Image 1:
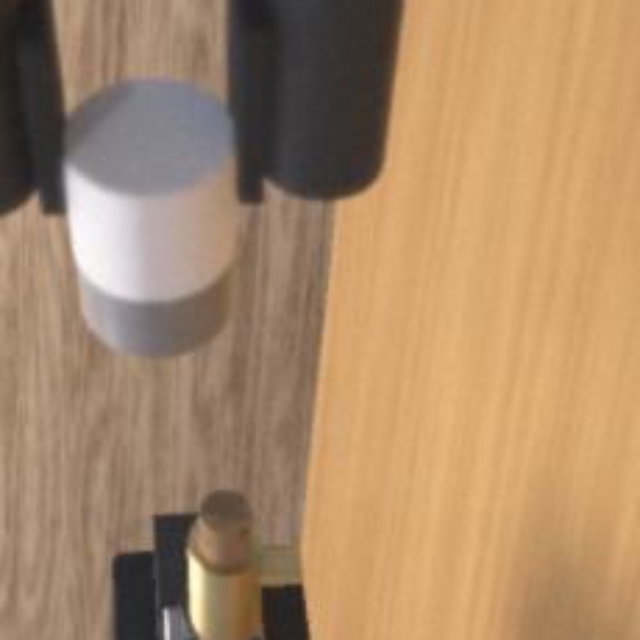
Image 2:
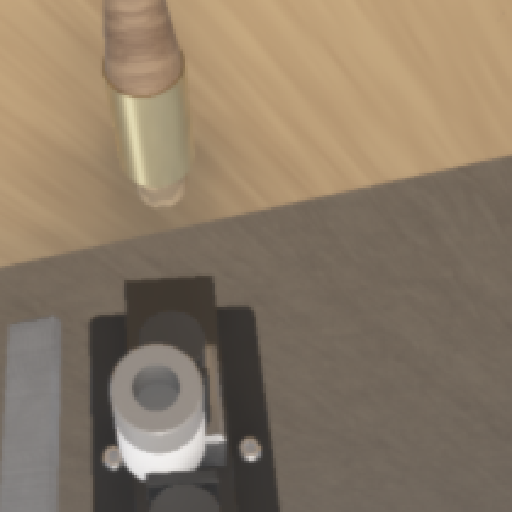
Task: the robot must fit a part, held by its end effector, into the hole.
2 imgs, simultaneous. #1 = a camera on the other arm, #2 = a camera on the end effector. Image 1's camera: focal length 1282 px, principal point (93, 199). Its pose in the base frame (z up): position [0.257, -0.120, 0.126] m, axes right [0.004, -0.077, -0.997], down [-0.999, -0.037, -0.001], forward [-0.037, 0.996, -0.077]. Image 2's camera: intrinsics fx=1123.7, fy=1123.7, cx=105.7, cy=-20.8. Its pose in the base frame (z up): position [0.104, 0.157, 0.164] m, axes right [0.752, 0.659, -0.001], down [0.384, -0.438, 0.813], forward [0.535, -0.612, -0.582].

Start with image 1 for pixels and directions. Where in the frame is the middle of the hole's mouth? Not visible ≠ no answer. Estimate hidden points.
(157, 298)

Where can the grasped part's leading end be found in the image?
(225, 511)

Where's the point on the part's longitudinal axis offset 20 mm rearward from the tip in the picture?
(225, 585)

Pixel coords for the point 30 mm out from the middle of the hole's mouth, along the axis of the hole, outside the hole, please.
(166, 453)

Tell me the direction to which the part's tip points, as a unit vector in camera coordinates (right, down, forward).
[-0.07, -0.71, -0.70]

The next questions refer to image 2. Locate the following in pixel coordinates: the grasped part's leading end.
(161, 186)

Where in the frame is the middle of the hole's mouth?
(156, 387)

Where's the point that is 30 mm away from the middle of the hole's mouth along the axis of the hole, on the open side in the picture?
(146, 305)

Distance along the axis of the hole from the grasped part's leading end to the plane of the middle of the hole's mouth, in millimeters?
51 mm

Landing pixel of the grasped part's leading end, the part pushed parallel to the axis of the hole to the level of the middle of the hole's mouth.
(174, 344)

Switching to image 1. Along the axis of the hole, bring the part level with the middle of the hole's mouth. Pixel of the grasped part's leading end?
(225, 267)

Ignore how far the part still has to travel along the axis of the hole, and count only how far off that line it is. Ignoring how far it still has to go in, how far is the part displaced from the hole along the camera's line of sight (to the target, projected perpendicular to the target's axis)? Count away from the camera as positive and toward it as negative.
+4 mm

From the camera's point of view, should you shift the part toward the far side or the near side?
The near side

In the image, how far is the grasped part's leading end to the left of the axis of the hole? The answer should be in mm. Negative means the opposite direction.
-7

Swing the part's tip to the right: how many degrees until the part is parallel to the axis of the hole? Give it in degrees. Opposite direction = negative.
0

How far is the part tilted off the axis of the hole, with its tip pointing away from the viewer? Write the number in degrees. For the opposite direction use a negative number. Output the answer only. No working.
2

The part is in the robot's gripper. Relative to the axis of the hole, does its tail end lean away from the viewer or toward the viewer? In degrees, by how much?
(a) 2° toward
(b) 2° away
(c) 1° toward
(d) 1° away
a
